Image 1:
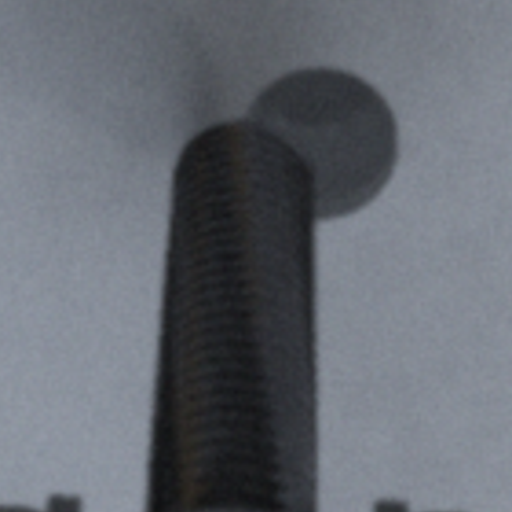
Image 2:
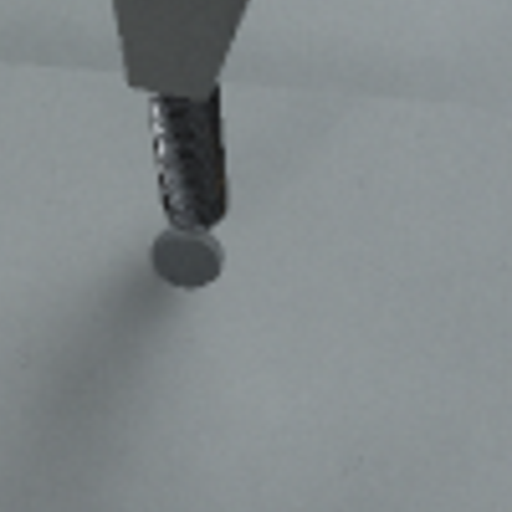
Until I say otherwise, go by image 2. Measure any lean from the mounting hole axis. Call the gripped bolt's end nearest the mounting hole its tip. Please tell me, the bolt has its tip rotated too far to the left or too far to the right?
Too far to the right.
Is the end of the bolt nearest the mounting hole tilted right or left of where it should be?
right
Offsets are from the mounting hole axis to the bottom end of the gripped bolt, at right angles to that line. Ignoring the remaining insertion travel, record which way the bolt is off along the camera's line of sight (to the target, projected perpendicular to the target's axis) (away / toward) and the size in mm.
Away, 5.2 mm
